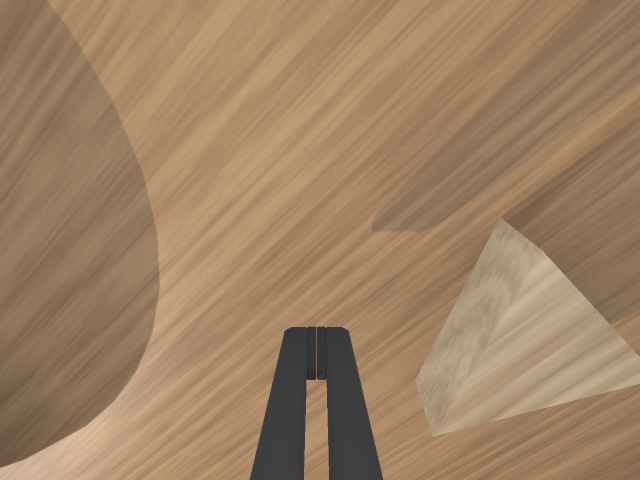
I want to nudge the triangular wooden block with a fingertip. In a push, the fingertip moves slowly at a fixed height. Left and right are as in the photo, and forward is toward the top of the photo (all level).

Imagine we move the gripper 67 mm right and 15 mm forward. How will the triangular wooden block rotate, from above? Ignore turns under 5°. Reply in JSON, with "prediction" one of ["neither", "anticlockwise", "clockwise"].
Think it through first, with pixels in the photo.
The push goes from (316, 331) to (552, 287).
In the photo, it goes mostly right.
The center of mass is at (521, 336). Projected to the push's height, it's at (533, 352).
The push's line passes above the center of mass.
Pushing right, above the center of mass, turns it clockwise.
Answer: {"prediction": "clockwise"}
